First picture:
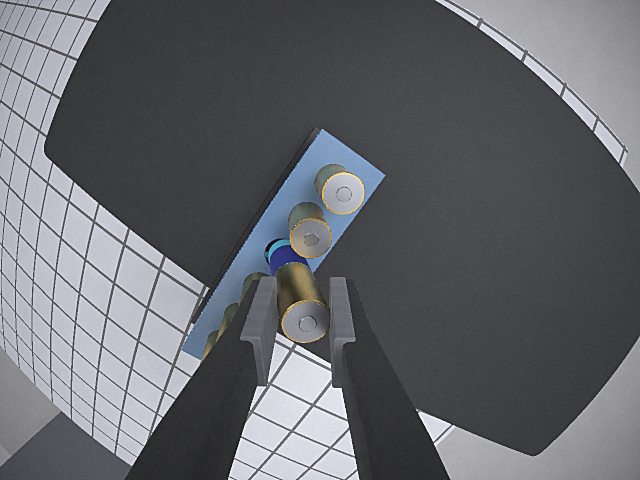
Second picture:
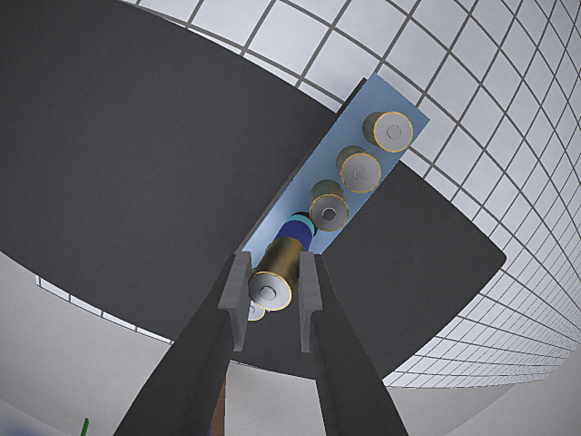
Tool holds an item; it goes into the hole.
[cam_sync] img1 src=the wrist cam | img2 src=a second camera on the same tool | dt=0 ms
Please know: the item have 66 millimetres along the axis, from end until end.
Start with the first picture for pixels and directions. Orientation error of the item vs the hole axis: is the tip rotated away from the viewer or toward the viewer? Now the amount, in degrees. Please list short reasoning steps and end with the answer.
Tip at [285, 254]
50 mm back along its center line: [300, 301]
If it were straight, that would be at [285, 303]
The difference has a component of 1.2 px toward the viewer
At about 2.2 px/mm, that's 1.2 / 2.2 = 0.5 mm
Its rear end leans asin(0.5 / 50) = 1° that way, so its tip points away from the viewer
=> Away, 1 degree
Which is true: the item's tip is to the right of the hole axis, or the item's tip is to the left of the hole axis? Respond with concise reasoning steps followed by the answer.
Tip at [285, 254], hole at [281, 254]
Gap along the axis ≈ 2.1 mm
Pushed straight in, it lands at [285, 253]
Its miss has a component of 3.5 px to the right
Scale that way ≈ 1.85 px/mm
Offset = 3.5 / 1.85 = 1.9 mm
=> Right
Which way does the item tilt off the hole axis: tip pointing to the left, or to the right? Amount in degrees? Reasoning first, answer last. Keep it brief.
Tip at [285, 254]
50 mm back along its center line: [300, 301]
If it were straight, that would be at [285, 303]
The difference has a component of 14.6 px to the right
At about 2.57 px/mm, that's 14.6 / 2.57 = 5.7 mm
Its rear end leans asin(5.7 / 50) = 7° that way, so its tip points to the left
=> Left, 7 degrees
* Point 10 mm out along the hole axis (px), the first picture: [281, 261]
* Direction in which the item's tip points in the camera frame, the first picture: [-0.21, -0.32, 0.92]
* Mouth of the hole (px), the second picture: [302, 226]
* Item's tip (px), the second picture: [298, 228]
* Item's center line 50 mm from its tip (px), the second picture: [278, 272]
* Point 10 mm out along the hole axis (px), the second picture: [301, 233]
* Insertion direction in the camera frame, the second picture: [0.10, -0.34, 0.93]
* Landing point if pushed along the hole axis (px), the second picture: [299, 227]
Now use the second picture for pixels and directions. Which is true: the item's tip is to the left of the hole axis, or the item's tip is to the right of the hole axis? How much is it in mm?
Left, 1.8 mm
